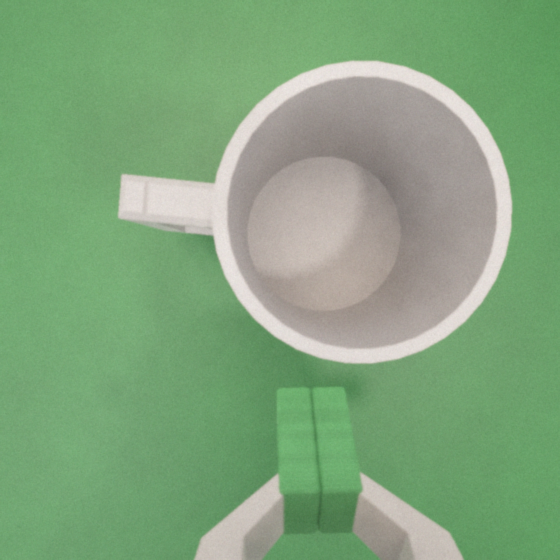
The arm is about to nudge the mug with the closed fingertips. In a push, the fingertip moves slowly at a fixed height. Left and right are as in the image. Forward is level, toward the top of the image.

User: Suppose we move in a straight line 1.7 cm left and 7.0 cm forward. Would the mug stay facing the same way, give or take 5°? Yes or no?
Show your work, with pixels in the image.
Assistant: The push goes from (309, 409) to (253, 173).
In the image, it goes mostly up.
The center of mass is at (317, 227). Projected to the push's height, it's at (326, 220).
The push's line passes left of the center of mass.
Pushing up, left of the center of mass, turns it clockwise.
Answer: No
